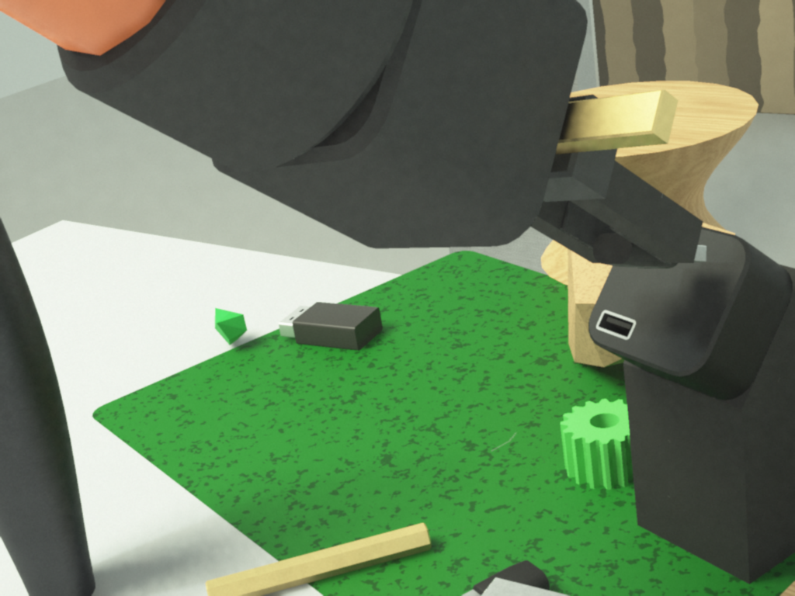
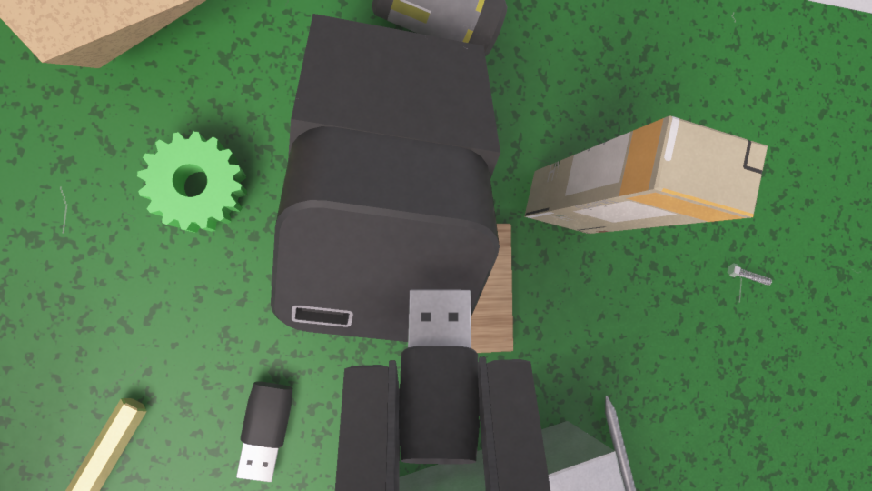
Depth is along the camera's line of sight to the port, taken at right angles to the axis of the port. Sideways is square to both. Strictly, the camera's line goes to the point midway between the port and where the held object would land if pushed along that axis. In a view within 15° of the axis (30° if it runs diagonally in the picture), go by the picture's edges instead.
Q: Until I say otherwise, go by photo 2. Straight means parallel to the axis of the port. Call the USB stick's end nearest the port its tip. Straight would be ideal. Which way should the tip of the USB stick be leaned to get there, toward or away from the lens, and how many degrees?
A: Away from the lens, 18.6°

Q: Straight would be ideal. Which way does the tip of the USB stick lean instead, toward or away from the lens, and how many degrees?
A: Toward the lens, 18.6°

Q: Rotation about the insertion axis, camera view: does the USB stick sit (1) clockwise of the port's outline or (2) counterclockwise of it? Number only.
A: 2

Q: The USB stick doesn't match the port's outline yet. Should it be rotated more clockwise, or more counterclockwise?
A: It should be rotated more clockwise.

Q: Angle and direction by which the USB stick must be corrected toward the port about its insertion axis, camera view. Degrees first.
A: 13.9° clockwise

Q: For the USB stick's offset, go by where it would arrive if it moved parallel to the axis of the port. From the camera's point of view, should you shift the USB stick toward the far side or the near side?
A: The far side

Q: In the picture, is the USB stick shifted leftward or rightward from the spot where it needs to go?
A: It's shifted rightward.
